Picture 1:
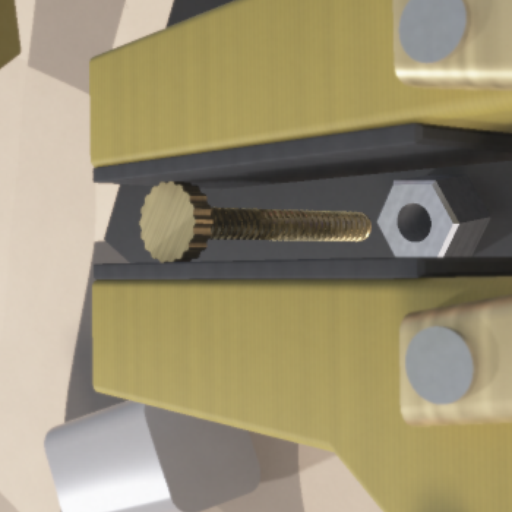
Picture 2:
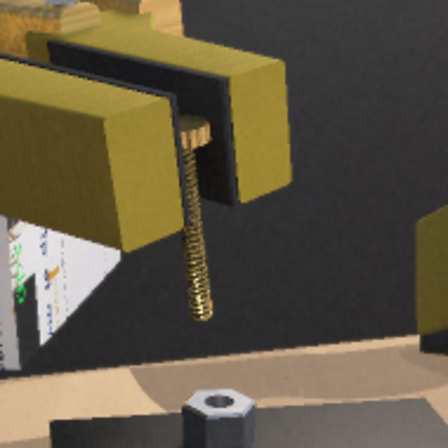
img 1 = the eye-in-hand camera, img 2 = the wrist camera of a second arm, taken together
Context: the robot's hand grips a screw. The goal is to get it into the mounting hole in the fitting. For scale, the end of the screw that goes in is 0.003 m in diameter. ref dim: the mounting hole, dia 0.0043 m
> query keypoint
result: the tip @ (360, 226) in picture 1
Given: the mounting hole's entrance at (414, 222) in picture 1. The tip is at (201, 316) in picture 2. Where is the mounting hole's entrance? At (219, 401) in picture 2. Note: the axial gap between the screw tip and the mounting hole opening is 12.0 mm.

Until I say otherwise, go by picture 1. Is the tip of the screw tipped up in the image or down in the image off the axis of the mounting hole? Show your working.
Tip at (360, 226)
20 mm back along its center line: (214, 223)
If it were straight, that would be at (216, 254)
The difference has a component of 31.0 px up in the image
At about 11.15 px/mm, that's 31.0 / 11.15 = 2.8 mm
Its rear end leans asin(2.8 / 20) = 8° that way, so its tip points down in the image
Final answer: Down
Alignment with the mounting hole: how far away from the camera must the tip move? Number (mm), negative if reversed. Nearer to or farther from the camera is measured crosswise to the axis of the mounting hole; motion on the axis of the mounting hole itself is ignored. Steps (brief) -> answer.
Picture 1: tip at (360, 226), mounting hole at (414, 222)
Picture 2: tip at (201, 316), mounting hole at (219, 401)
Let g be the gap along the axis, d the offset away from picture 1's camera, and s the offset downward in picture 1
s ≈ -0.7 mm
In picture 1 it looks 5.0 mm out along the axis: 0.59 g + 0.81 d = 5.0
In picture 2 it looks 11.4 mm out along the axis: 0.91 g - 0.25 d + 0.32 s = 11.4
Solving: g = 12.1 mm, d = -2.6 mm
Final answer: 2.6
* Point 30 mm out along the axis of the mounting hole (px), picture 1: (214, 262)
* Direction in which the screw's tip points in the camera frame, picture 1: [0.82, 0.00, 0.57]
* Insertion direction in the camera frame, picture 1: [0.81, -0.14, 0.56]
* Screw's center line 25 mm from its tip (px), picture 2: (180, 129)
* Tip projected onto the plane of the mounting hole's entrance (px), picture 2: (202, 398)
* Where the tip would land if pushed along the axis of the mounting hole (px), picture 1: (432, 212)
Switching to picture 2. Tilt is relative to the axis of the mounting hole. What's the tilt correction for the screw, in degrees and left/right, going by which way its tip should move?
6° left
